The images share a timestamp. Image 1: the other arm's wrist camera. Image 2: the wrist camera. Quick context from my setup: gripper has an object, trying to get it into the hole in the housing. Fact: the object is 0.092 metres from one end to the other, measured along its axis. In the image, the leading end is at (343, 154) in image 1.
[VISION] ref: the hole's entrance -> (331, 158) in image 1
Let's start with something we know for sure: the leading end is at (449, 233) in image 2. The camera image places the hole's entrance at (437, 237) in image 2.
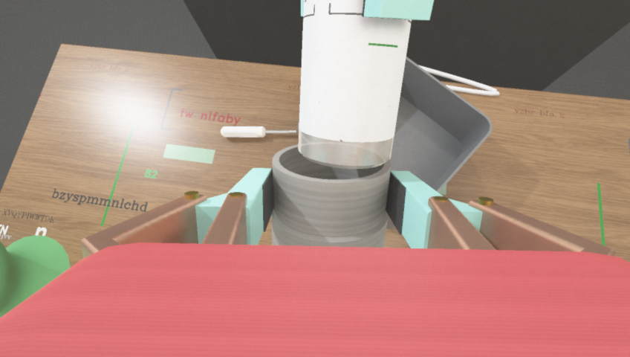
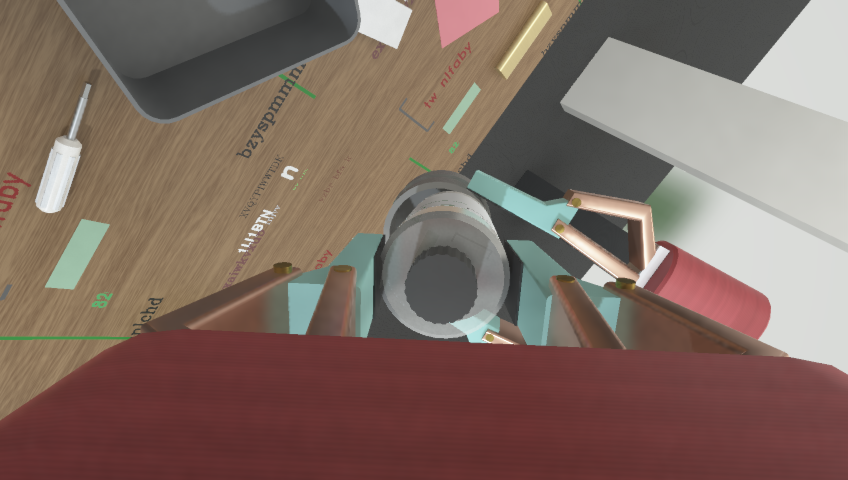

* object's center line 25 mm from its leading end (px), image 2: (448, 243)
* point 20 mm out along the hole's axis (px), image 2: (435, 247)
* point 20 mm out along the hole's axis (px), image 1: (332, 118)
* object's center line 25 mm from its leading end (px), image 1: (348, 101)
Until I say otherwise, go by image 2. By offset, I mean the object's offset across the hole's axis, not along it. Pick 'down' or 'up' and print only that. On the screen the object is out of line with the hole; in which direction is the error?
up
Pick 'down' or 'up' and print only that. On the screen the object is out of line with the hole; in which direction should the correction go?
down
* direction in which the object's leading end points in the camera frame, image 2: [0.10, -0.18, 0.98]
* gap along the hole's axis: 0.0036 m
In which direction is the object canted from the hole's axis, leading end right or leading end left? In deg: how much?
1 degree right
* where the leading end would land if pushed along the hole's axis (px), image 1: (343, 162)
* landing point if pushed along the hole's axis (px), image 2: (449, 231)
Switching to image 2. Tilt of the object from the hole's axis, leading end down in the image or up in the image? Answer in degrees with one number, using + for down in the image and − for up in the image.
+3
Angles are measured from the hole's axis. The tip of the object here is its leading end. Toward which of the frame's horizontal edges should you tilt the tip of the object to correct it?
Toward the top edge
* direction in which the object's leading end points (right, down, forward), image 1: [-0.06, 0.94, 0.35]
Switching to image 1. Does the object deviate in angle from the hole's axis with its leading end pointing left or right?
left
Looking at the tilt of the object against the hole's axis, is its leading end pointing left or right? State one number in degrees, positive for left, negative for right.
+2
